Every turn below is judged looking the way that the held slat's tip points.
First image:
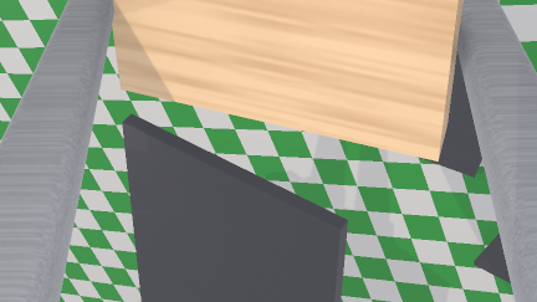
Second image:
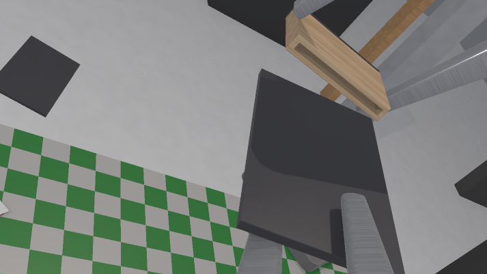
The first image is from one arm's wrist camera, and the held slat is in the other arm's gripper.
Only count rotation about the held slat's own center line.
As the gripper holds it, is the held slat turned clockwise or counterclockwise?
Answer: clockwise
